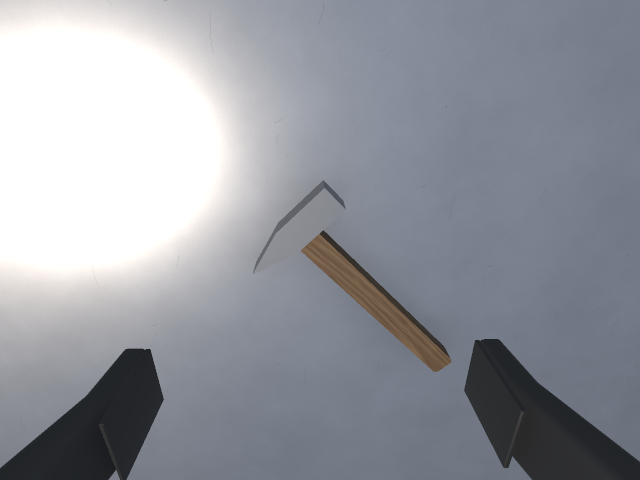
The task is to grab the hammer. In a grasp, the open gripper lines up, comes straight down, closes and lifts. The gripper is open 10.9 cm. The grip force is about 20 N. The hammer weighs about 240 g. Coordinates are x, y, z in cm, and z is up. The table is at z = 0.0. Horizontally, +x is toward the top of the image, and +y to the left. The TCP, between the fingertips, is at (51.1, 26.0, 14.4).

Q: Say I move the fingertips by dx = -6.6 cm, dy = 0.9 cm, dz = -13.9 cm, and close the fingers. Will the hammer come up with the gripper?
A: No.

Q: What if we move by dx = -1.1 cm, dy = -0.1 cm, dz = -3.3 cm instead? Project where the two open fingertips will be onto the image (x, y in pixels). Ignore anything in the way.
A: (193, 338) and (435, 331)

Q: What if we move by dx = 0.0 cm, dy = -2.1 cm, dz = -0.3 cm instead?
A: (220, 366) and (522, 358)

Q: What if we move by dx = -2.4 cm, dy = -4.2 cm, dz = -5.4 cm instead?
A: (290, 329) and (496, 323)

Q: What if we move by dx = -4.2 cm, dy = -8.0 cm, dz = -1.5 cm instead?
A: (372, 415) and (613, 407)

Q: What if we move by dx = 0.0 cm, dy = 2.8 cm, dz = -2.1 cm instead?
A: (107, 335) and (378, 328)

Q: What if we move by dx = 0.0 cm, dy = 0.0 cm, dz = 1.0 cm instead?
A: (144, 399) and (482, 389)

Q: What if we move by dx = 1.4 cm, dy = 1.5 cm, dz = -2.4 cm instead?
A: (136, 300) and (411, 293)

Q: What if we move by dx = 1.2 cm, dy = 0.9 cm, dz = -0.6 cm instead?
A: (131, 334) and (441, 326)
